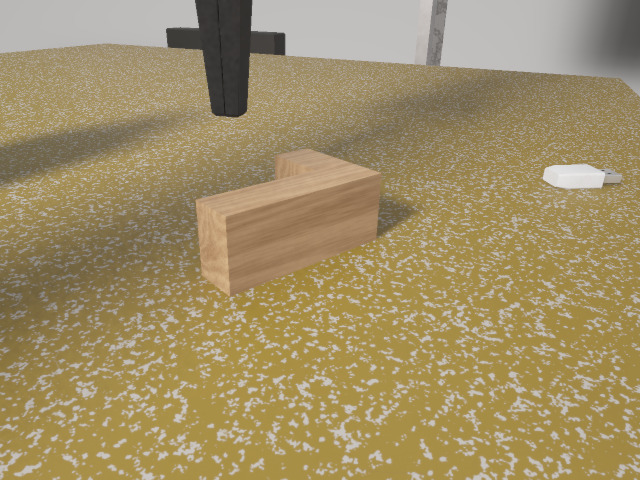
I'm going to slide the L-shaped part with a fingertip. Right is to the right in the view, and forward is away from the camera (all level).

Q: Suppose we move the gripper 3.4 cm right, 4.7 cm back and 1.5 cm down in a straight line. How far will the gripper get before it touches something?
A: About 3.8 cm
